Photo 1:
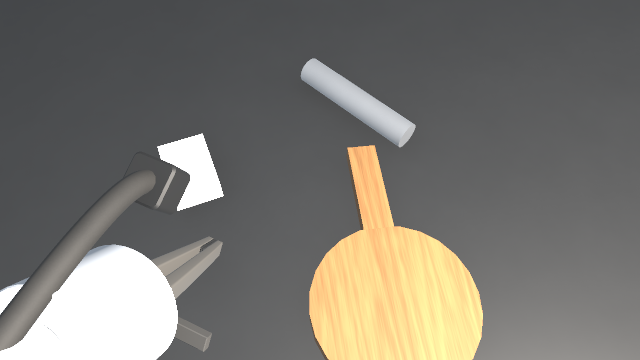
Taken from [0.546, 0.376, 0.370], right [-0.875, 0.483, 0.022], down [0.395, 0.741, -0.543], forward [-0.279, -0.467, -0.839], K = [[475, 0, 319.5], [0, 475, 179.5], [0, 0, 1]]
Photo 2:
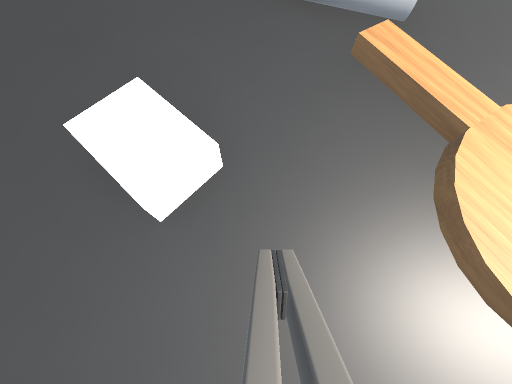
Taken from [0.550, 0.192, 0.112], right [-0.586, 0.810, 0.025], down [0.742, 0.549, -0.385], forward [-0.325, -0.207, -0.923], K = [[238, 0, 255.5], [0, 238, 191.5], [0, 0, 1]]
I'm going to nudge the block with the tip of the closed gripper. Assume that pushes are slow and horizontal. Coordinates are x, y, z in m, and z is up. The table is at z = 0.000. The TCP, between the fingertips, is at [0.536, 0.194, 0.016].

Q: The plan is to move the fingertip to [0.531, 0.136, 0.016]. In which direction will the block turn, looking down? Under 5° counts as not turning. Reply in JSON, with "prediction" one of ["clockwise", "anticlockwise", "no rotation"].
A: {"prediction": "no rotation"}
